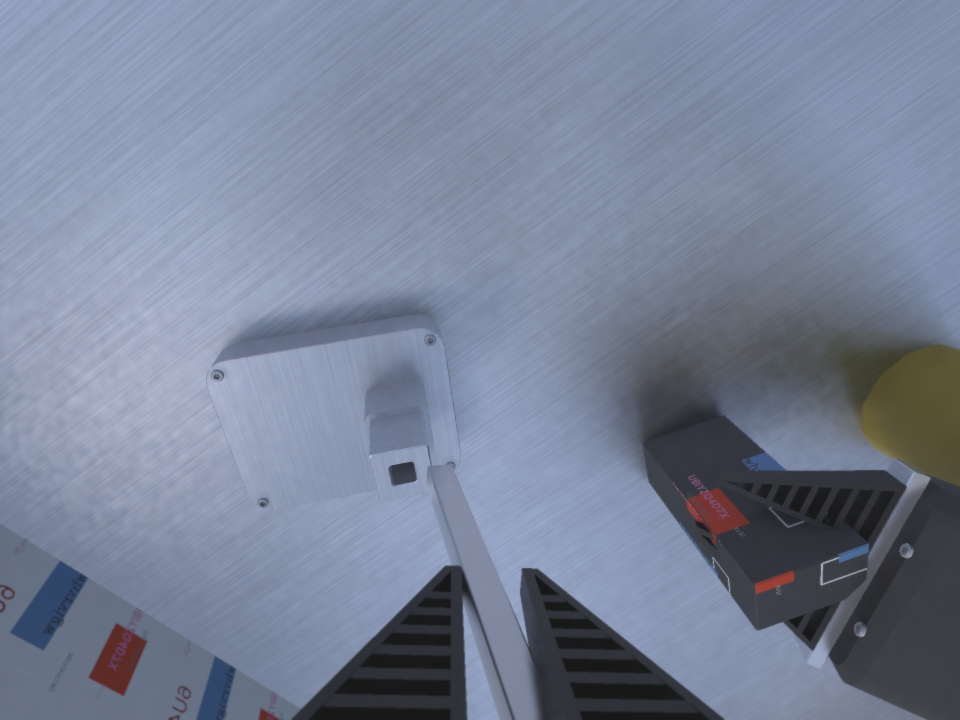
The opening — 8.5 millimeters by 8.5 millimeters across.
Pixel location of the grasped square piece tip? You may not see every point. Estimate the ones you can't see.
(439, 475)
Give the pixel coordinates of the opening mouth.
(403, 474)
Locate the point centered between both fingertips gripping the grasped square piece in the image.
(490, 579)
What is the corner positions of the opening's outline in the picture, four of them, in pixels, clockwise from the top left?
(388, 466), (413, 462), (417, 481), (393, 486)
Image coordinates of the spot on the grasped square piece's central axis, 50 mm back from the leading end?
(482, 593)
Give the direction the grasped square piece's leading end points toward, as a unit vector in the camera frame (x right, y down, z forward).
[-0.26, -0.31, 0.92]
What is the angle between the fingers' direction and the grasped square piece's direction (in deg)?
15 degrees
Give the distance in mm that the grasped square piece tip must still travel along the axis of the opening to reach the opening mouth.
22.1 mm
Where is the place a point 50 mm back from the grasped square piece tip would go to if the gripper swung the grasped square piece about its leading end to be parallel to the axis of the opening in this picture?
(463, 616)
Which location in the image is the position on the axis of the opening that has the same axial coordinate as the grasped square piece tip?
(406, 518)
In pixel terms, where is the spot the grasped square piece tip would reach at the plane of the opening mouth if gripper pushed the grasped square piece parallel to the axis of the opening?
(432, 435)
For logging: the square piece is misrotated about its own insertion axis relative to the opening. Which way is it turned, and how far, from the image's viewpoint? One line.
clockwise 11 degrees
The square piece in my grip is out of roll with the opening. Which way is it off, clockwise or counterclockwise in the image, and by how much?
Clockwise, by 11°.
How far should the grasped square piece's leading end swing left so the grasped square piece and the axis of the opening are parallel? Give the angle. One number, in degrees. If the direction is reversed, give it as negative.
-5
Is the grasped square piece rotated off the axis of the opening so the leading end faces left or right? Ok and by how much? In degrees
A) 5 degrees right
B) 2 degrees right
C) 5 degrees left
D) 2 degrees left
C
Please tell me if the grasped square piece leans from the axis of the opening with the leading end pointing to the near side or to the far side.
Far side
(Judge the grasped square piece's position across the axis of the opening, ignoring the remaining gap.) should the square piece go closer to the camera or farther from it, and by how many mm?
farther from the camera, 13.9 mm
